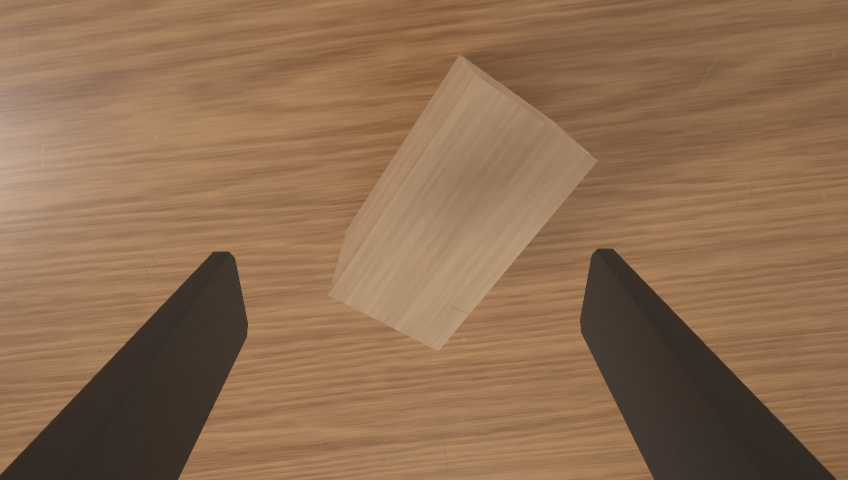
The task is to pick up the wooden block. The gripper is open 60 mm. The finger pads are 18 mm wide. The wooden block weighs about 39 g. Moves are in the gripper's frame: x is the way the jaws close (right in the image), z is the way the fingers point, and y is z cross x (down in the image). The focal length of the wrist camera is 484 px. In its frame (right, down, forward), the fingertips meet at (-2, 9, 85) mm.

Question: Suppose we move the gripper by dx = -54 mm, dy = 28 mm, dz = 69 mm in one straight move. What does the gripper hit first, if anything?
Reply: The wooden block
